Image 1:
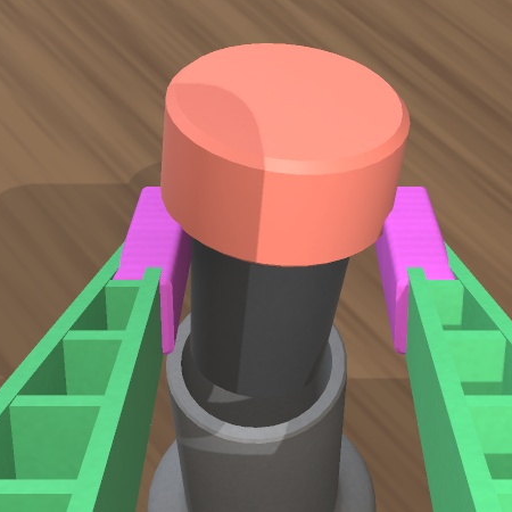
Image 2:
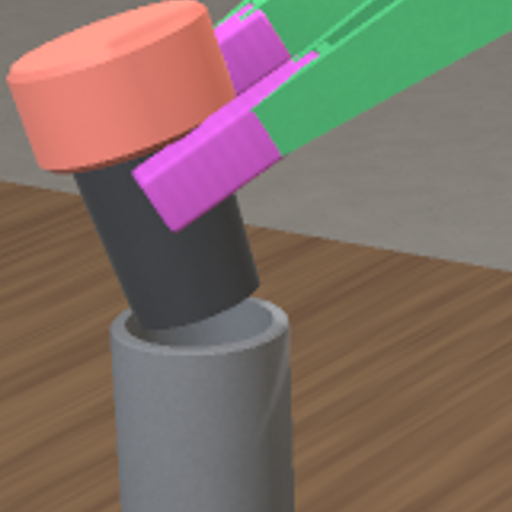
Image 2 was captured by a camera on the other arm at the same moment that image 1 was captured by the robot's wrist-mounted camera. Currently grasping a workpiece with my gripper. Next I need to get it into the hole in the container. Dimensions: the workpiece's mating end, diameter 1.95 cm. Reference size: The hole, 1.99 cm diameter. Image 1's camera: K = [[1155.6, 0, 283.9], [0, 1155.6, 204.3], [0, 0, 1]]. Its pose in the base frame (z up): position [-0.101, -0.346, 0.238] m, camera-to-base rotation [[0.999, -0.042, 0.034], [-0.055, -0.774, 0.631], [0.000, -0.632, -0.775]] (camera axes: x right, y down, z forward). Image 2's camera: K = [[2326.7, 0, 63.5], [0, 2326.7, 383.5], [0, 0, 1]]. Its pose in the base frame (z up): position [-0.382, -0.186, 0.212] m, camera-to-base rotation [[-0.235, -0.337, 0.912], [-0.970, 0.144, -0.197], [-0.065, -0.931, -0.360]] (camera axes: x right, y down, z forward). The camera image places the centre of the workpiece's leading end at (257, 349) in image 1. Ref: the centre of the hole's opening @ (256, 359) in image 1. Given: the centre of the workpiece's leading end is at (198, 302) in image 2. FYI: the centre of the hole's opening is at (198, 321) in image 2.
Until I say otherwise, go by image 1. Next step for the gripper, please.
Swing the workpiece's rear end 7° left and 15° to the near side, pivoting on its lower end. Then push it straight in.
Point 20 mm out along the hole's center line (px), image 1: (253, 270)
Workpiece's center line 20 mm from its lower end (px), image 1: (273, 226)
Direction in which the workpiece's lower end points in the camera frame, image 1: [-0.11, 0.81, 0.58]
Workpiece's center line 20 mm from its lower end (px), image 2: (148, 163)
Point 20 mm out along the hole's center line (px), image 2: (192, 176)
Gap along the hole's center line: 2.6 mm
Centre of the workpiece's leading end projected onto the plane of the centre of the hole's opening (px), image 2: (199, 320)
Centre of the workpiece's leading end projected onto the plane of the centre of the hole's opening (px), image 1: (257, 360)

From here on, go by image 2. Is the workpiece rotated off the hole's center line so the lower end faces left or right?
Right

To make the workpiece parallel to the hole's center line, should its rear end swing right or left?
Right

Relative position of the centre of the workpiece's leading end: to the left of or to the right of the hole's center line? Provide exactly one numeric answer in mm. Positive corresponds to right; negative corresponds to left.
+0.1
